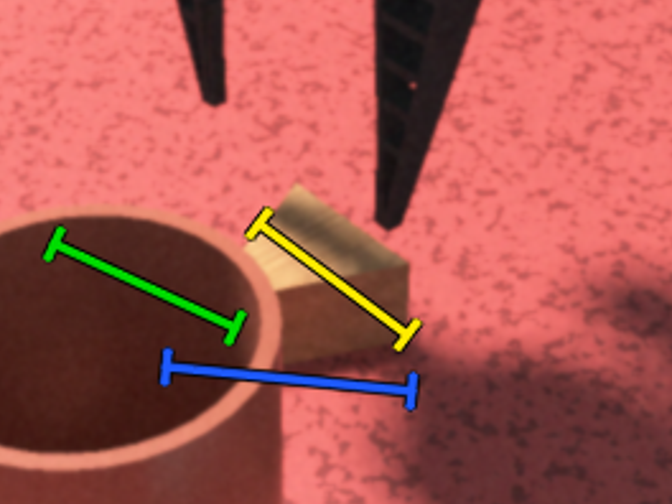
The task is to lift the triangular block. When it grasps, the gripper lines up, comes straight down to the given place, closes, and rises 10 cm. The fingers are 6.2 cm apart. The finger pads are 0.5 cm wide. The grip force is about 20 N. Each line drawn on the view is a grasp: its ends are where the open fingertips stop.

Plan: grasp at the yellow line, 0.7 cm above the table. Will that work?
Yes
